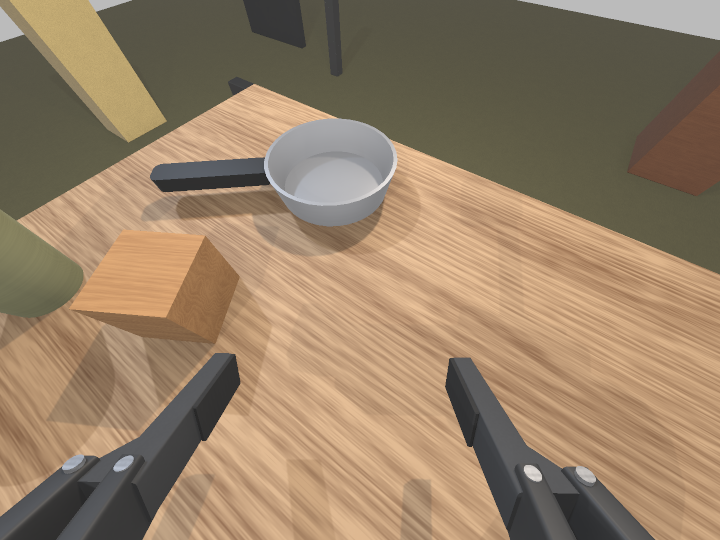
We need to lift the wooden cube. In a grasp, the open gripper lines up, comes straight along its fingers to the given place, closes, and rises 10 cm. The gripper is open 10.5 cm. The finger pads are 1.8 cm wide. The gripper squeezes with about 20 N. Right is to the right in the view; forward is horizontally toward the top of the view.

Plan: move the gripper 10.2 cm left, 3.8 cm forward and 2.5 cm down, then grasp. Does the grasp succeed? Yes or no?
Yes
